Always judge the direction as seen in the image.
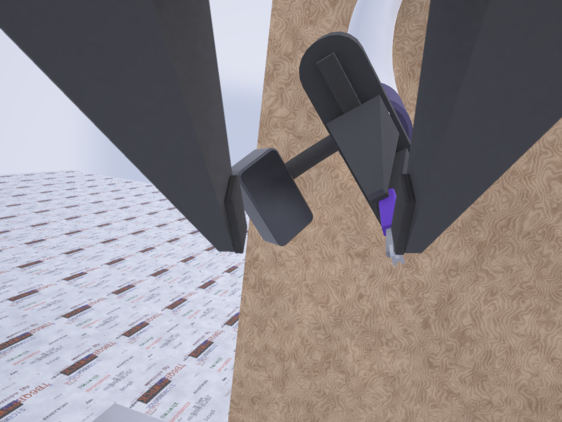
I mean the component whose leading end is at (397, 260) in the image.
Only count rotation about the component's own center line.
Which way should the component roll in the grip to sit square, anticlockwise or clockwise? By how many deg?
10.0 degrees anticlockwise
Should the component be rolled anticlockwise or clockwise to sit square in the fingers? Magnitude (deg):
10.0 degrees anticlockwise
